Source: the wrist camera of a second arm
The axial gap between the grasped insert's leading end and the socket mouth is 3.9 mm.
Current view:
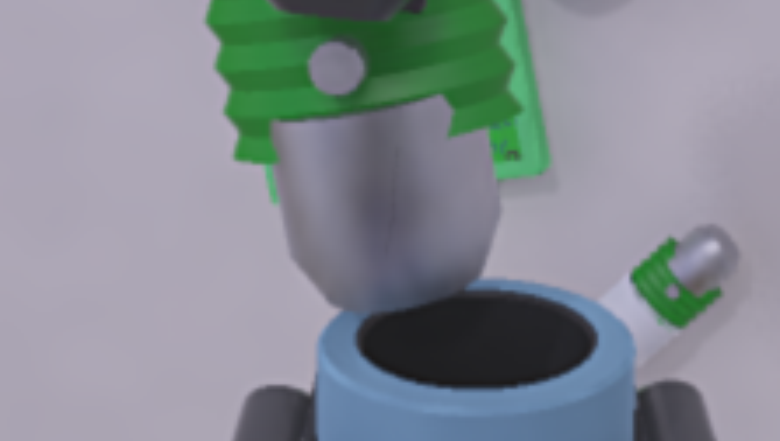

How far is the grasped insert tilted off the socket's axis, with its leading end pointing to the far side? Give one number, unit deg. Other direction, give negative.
-2
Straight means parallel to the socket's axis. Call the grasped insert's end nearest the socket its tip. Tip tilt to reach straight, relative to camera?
2° away from the camera.
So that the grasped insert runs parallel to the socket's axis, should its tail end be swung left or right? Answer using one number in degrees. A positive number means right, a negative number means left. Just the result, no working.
+11
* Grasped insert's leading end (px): [405, 280]
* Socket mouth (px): [476, 334]
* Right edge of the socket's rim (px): [590, 333]
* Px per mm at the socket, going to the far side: 5.8
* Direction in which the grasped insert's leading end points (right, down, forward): [0.17, 0.98, 0.14]
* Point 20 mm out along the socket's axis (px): [480, 65]
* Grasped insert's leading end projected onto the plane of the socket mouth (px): [405, 330]
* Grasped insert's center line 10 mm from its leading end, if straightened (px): [406, 146]
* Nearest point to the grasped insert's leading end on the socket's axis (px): [477, 284]
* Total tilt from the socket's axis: 11 degrees
